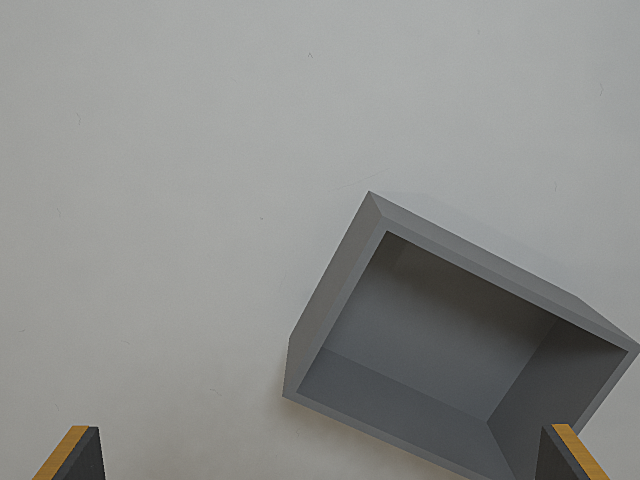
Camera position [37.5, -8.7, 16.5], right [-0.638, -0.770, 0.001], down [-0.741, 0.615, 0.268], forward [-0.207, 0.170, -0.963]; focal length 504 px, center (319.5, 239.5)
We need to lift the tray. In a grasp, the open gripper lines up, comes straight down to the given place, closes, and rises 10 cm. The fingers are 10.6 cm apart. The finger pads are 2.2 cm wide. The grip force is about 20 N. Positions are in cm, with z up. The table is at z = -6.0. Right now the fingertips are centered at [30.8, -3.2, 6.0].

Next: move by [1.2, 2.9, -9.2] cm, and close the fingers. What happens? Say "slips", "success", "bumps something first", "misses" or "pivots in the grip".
success

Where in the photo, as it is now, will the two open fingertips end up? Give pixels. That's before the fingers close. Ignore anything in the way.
[124, 331] and [373, 330]

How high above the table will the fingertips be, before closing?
2.8 cm
